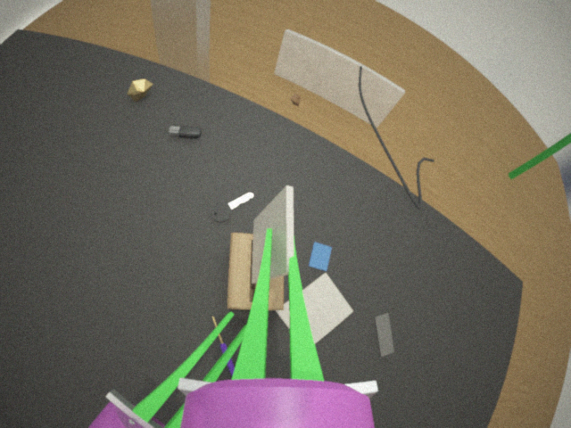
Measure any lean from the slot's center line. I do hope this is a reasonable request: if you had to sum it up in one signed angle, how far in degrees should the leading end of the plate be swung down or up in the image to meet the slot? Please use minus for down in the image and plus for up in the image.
+2°
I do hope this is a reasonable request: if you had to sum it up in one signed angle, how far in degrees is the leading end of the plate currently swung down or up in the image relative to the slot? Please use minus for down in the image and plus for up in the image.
-2°
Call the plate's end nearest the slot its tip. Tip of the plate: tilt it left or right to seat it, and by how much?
Right by 12°
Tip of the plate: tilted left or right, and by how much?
Left by 12°
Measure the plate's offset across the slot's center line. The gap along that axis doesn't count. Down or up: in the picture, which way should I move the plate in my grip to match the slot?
down
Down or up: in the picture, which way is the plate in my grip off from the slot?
up
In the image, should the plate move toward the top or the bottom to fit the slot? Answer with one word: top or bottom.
bottom
